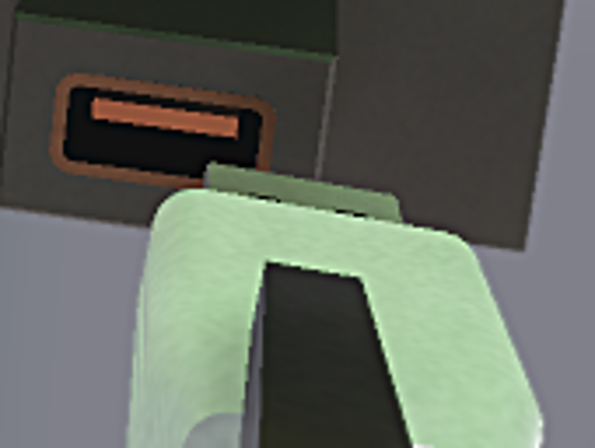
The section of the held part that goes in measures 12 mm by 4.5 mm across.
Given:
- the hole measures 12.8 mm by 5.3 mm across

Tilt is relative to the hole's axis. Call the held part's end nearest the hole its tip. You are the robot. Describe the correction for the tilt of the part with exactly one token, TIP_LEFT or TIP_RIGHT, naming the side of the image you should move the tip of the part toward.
TIP_RIGHT

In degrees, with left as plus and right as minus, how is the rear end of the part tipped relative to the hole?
-4°

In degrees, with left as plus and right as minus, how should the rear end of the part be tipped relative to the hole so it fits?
+4°

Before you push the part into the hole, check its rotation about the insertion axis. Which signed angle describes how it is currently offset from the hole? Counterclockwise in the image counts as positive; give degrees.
-4°

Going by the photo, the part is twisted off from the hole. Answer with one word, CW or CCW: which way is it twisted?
CW

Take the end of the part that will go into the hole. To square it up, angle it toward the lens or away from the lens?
Toward the lens

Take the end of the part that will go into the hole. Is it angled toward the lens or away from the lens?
Away from the lens

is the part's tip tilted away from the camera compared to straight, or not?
yes

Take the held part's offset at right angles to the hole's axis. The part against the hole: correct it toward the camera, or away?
toward the camera

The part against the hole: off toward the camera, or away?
away

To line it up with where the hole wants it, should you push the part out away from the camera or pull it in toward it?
Pull in

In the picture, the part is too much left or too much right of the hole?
Too much right

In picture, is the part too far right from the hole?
Yes
